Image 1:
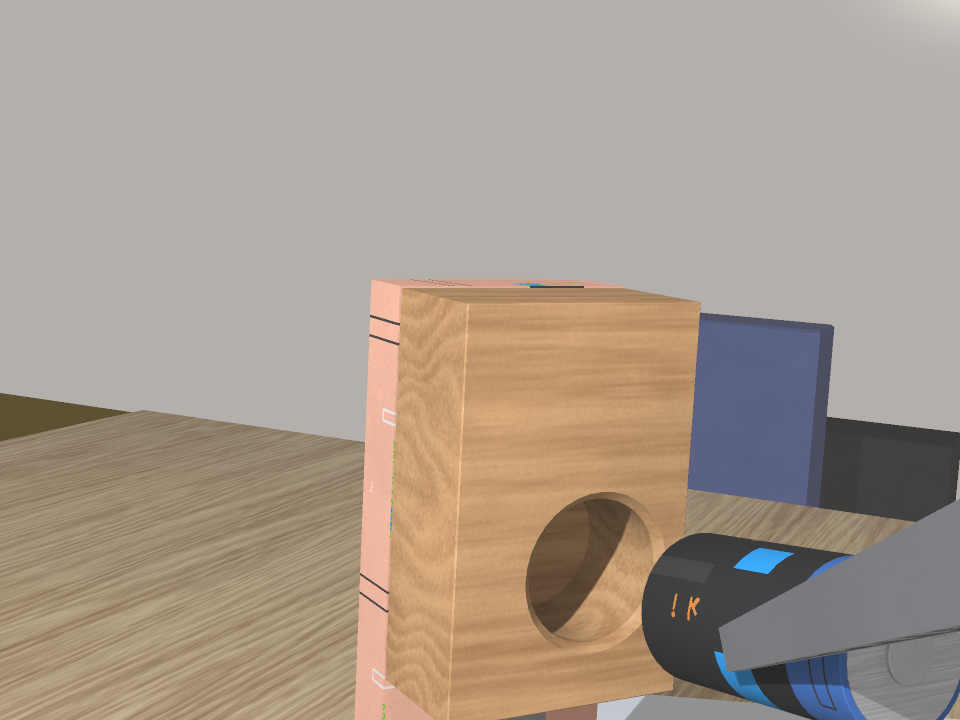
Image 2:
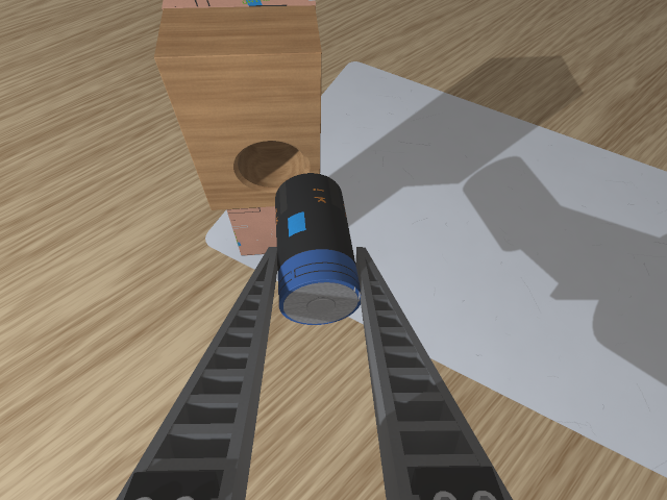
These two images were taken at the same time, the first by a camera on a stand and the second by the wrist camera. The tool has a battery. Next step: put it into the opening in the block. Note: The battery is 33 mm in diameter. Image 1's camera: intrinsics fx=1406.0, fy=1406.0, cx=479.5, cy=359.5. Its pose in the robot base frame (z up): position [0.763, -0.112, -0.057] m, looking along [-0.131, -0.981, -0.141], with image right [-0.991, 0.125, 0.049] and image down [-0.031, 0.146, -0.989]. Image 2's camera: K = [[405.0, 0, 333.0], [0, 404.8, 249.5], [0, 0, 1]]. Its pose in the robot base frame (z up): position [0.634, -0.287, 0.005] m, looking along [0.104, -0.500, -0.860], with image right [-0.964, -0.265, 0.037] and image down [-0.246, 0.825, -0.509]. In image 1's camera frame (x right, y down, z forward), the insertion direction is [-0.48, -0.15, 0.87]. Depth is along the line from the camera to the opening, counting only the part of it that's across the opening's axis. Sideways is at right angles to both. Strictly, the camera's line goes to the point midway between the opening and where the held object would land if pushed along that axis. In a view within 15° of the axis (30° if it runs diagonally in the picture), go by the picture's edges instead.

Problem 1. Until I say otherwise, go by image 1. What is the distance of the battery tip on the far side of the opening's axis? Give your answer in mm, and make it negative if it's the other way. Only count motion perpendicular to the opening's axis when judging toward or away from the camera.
17.2
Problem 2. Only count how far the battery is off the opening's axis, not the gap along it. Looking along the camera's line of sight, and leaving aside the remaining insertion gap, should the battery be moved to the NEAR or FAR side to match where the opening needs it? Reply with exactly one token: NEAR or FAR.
NEAR
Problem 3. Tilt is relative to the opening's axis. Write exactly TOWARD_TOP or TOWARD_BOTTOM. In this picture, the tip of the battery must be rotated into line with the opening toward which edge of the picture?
TOWARD_TOP
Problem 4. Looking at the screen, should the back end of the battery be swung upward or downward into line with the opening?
downward
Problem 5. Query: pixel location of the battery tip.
(700, 606)
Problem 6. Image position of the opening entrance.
(597, 573)
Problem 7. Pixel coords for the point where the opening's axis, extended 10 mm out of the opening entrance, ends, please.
(622, 585)
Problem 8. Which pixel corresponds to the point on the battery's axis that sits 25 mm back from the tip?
(776, 624)
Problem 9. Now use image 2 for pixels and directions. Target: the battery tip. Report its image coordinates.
(308, 198)
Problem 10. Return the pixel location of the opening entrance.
(272, 168)
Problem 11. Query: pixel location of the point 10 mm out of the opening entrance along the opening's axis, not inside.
(272, 184)
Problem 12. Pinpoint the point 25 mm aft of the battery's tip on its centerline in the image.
(313, 236)
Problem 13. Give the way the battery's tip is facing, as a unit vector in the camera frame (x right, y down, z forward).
[-0.12, -0.77, 0.63]
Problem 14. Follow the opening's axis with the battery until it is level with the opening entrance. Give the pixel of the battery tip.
(306, 173)
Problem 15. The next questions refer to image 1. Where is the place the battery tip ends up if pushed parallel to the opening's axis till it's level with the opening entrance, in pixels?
(657, 585)
